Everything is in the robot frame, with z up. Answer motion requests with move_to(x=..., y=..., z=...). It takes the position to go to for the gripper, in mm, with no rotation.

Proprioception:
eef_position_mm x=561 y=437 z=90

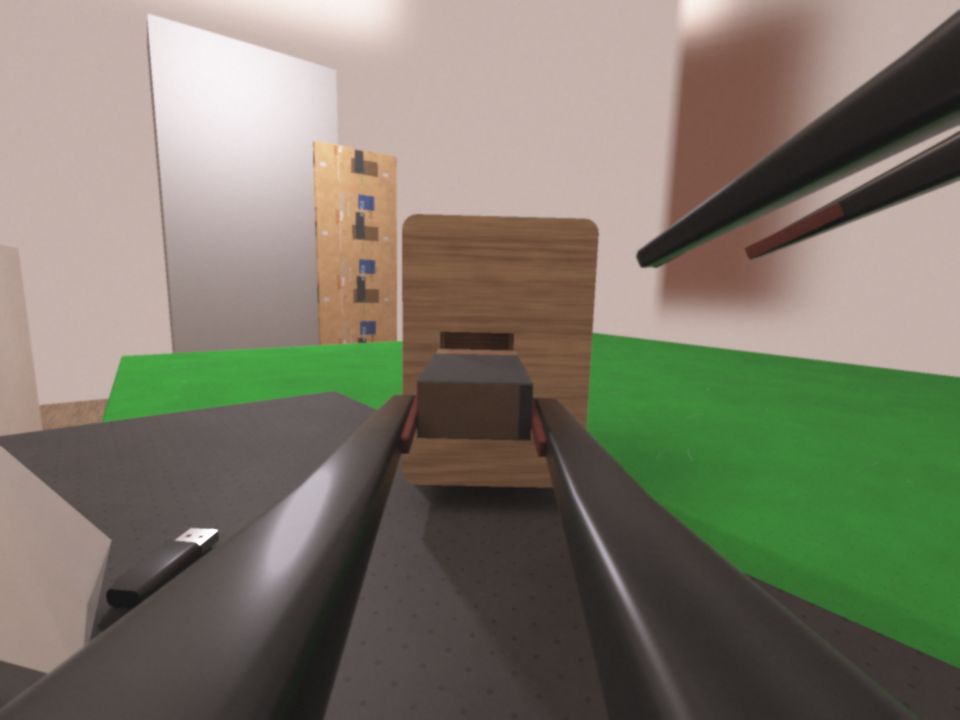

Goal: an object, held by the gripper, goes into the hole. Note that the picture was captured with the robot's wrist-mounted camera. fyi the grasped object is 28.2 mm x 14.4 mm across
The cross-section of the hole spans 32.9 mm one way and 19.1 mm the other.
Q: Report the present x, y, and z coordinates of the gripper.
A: x=561 y=437 z=90
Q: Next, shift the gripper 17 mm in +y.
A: move_to(x=561, y=454, z=90)
